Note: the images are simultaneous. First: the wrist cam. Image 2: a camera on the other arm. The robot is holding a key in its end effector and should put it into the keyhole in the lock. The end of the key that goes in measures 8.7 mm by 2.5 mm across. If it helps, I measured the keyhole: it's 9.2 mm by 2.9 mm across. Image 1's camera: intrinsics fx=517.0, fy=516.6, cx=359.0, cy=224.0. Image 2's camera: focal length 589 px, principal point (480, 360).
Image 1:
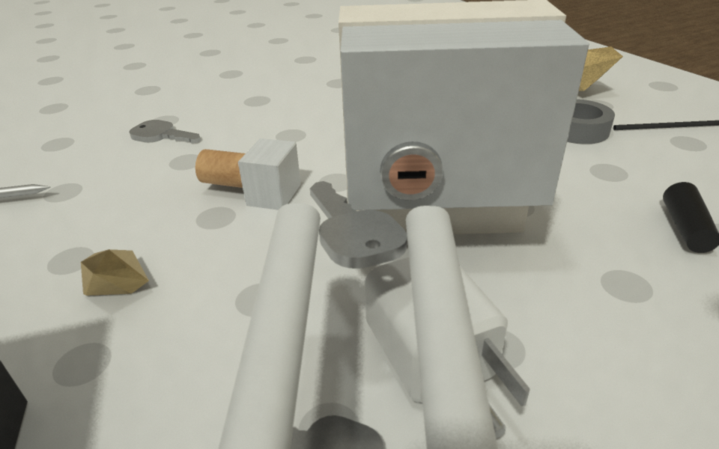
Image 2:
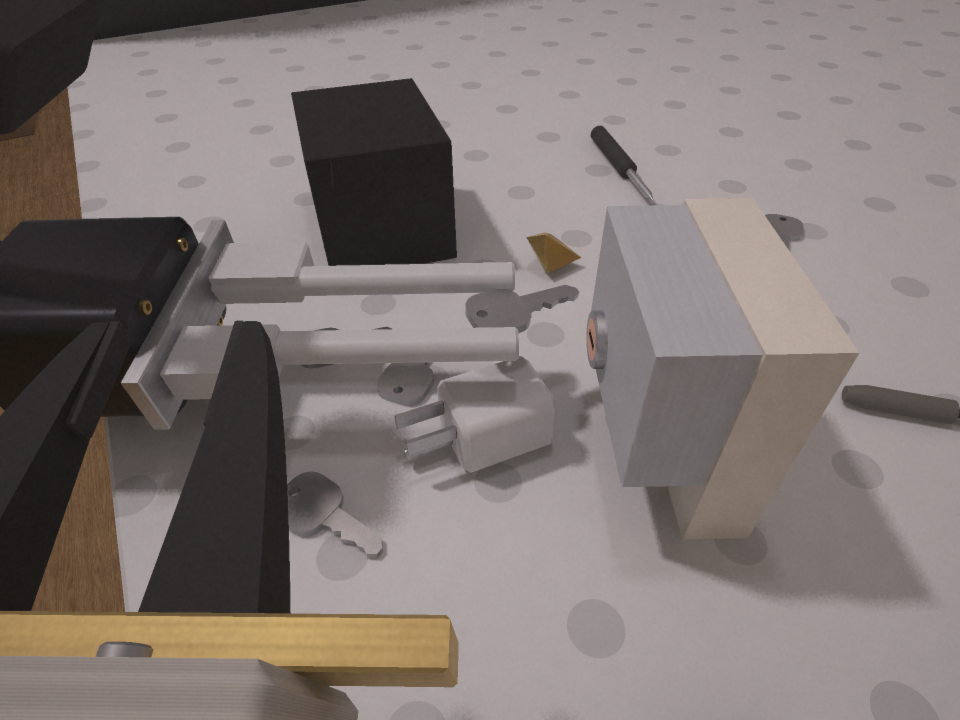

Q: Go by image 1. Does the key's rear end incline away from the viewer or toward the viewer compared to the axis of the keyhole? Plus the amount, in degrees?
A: Toward, 3 degrees

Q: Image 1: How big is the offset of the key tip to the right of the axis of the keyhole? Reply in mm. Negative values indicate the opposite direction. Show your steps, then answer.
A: Tip at (319, 185), keyhole at (411, 174)
Gap along the axis ≈ 0.8 mm
Pushed straight in, it lands at (319, 183)
Its miss has a component of 92.4 px to the left
Scale that way ≈ 3.11 px/mm
Offset = 92.4 / 3.11 = 29.7 mm
Answer: -29.7

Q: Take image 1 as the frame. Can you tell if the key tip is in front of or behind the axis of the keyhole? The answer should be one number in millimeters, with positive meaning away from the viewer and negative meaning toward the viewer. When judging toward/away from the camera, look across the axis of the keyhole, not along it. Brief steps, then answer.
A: Image 1: tip at (319, 185), keyhole at (411, 174)
Image 2: tip at (577, 292), keyhole at (591, 339)
Let g be the gap along the axis, d the offset away from image 1's camera, and s the offset to the right in image 1
s ≈ -29.7 mm
In image 1 it looks -1.9 mm out along the axis: 0.51 g + 0.85 d + 0.15 s = -1.9
In image 2 it looks 5.2 mm out along the axis: 0.98 g + 0.13 d - 0.14 s = 5.2
Solving: g = 0.7 mm, d = 2.6 mm
Answer: 2.6

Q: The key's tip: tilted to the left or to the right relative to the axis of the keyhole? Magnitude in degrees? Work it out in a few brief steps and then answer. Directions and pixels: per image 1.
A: Tip at (319, 185)
30 mm back along its center line: (357, 230)
If it were straight, that would be at (313, 242)
The difference has a component of 44.1 px to the right
At about 3.61 px/mm, that's 44.1 / 3.61 = 12.2 mm
Its rear end leans asin(12.2 / 30) = 24° that way, so its tip points to the left
Answer: Left, 24 degrees
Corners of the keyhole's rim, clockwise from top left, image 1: (397, 171), (426, 170), (426, 178), (397, 179)
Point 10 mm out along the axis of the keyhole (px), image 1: (414, 191)
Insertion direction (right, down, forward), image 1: [0.00, -0.59, 0.81]
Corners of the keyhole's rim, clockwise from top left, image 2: (590, 327), (594, 345), (593, 352), (589, 334)
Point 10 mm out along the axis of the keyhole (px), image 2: (562, 340)
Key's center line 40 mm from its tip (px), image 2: (482, 317)
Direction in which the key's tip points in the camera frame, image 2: [0.91, -0.26, 0.33]
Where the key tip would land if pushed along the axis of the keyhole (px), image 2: (579, 292)

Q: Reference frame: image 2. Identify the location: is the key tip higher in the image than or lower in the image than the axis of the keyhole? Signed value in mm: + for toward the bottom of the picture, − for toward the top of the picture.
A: -17.3

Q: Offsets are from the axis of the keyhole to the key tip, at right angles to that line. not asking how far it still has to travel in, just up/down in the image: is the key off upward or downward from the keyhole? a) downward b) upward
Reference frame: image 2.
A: b

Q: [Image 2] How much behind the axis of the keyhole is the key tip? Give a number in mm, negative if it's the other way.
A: 24.3
